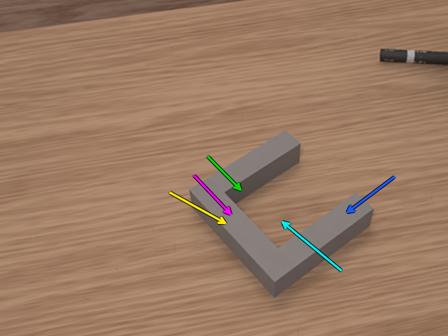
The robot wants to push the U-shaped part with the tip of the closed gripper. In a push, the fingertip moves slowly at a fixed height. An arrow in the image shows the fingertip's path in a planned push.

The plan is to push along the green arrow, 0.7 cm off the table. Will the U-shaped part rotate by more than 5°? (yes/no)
no
